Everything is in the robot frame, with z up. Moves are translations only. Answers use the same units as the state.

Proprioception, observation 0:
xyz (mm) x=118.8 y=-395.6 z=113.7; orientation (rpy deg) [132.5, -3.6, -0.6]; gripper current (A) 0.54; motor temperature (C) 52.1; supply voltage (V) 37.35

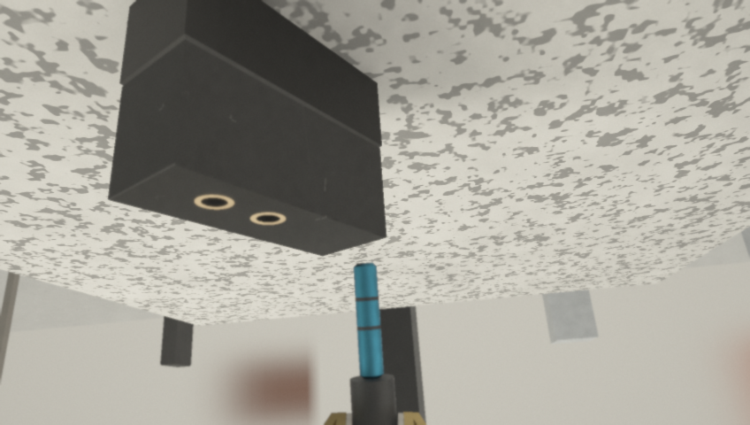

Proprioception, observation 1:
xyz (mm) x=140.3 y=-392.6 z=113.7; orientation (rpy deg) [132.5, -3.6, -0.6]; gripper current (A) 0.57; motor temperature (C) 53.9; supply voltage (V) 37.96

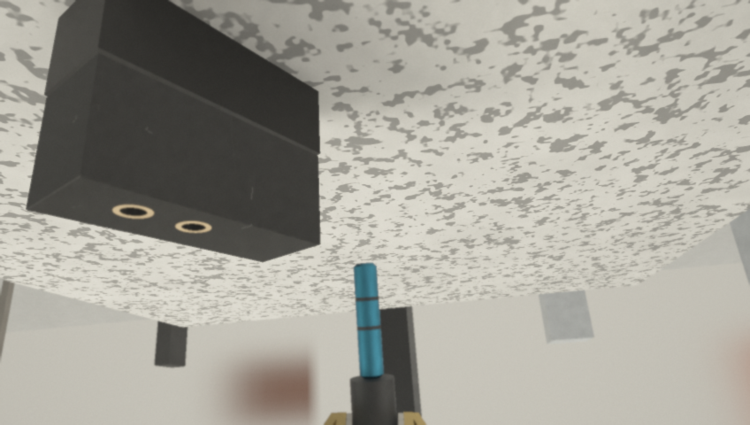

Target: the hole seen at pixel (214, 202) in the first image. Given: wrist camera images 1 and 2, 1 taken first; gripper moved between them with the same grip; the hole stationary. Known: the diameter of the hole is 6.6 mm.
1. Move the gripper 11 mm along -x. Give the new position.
x=129.3 y=-392.6 z=113.7
